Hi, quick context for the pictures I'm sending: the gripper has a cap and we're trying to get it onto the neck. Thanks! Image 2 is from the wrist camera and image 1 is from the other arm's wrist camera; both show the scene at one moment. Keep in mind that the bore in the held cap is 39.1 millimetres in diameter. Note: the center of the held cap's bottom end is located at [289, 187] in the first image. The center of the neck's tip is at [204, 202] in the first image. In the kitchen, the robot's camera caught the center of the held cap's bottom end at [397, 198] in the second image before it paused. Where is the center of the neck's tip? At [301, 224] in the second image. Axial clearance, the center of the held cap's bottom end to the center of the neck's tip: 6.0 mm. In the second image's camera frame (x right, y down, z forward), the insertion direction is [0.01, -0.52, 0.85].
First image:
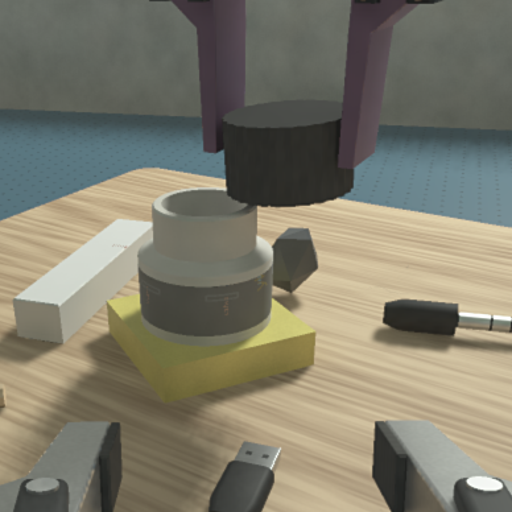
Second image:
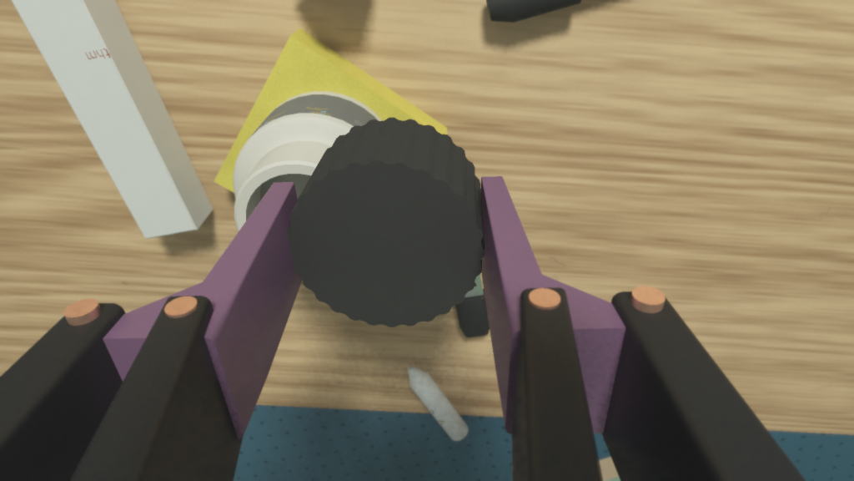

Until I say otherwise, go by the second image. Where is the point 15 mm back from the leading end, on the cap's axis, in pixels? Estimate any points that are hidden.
[390, 228]
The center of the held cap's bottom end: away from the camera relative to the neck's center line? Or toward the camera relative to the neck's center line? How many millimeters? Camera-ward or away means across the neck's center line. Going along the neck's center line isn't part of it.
19.5 mm toward
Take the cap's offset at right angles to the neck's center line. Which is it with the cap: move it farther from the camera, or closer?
Move it farther from the camera, 19.5 mm.
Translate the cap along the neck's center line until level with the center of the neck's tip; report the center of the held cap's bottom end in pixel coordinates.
[398, 188]
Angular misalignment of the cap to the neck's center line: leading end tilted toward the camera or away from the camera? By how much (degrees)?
2° toward
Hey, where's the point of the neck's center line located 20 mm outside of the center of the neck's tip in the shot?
[284, 263]
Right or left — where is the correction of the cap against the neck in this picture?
Left
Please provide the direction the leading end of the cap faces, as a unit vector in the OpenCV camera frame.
[0.06, -0.54, 0.84]
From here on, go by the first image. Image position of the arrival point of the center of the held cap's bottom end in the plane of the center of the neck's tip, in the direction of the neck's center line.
[288, 204]
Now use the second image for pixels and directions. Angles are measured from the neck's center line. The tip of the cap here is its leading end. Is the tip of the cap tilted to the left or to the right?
The tip is tilted to the right.
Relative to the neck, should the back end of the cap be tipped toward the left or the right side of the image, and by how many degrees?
Toward the right side, 3 degrees
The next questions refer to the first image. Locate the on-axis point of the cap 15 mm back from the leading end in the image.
[288, 144]
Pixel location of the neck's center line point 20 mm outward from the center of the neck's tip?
[203, 146]
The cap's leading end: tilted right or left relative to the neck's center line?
right
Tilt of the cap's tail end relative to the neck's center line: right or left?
left
